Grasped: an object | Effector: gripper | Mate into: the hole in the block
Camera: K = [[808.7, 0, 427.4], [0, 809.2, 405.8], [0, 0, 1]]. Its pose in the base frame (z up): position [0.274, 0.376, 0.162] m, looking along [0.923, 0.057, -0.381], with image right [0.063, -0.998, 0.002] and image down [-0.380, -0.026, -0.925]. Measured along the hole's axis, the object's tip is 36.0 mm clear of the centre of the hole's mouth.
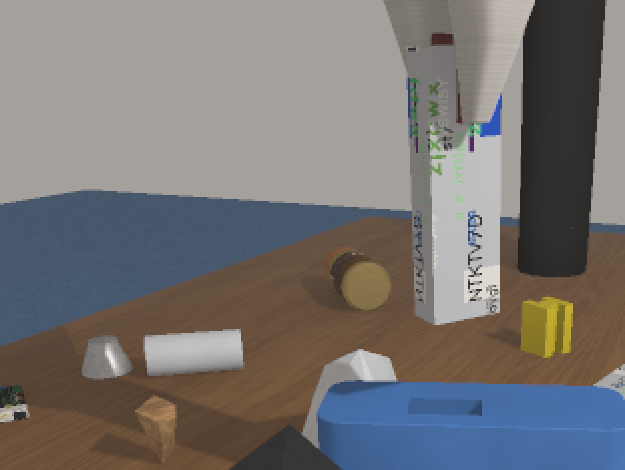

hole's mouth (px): (444, 406)
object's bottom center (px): (457, 313)
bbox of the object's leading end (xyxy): [415, 302, 499, 325]
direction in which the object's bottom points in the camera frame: [0.03, 0.91, 0.41]
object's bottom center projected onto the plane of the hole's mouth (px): (455, 406)
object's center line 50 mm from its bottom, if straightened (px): (459, 168)
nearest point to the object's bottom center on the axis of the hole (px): (446, 313)
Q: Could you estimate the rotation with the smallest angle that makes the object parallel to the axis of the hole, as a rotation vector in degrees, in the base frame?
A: [2, 2, 0]
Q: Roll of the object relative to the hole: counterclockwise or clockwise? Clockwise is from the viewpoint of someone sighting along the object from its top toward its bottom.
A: counterclockwise
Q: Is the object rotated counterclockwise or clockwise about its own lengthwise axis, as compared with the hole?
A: counterclockwise
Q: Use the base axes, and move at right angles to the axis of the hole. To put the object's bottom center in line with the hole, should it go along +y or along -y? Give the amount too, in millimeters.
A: +y, 4.0 mm
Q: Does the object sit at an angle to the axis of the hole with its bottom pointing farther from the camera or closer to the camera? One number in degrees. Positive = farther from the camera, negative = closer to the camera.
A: 2
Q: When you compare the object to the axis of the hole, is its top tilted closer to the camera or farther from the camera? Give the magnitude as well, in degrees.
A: closer, 2 degrees
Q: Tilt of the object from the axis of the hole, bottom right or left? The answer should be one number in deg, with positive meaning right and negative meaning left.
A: 2
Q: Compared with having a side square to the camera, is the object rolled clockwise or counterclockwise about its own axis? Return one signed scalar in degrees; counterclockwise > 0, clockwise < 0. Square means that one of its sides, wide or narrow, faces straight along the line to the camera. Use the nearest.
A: 30
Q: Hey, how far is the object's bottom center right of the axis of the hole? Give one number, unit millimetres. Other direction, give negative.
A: 4.0
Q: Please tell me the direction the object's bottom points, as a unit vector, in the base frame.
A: [0.03, -0.03, -1.00]
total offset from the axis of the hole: 4.0 mm
